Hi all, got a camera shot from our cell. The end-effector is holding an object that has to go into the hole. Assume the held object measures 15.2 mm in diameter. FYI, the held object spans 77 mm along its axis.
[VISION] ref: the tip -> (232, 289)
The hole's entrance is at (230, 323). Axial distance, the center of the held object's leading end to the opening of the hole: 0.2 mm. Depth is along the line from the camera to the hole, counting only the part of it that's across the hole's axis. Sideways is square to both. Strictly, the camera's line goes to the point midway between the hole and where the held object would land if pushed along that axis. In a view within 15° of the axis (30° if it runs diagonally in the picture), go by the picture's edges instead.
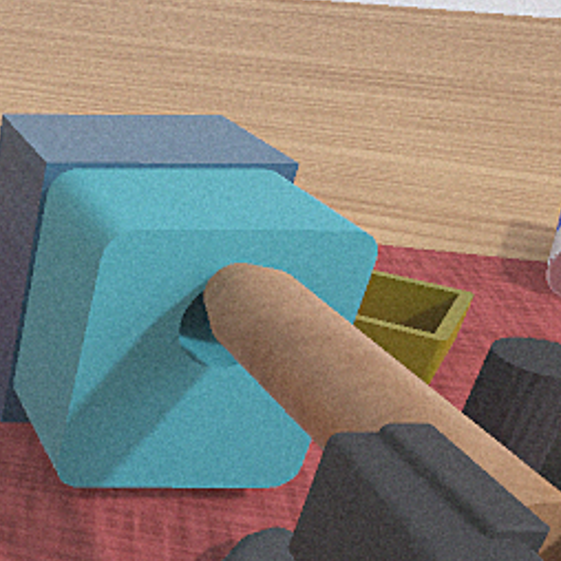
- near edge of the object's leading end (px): (215, 272)
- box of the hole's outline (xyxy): [179, 276, 281, 367]
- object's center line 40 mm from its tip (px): (353, 400)
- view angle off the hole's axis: 36°
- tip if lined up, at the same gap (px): (230, 323)
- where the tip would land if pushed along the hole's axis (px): (232, 289)
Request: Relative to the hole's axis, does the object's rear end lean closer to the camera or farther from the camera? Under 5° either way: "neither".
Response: neither
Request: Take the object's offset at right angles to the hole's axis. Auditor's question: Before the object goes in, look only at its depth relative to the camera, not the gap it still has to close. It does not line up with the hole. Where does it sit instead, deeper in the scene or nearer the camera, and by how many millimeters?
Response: Nearer the camera, 5.3 mm
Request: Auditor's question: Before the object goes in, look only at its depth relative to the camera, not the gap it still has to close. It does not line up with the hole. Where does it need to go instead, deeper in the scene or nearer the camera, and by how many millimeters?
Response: Deeper in the scene, 5.3 mm
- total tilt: 1°
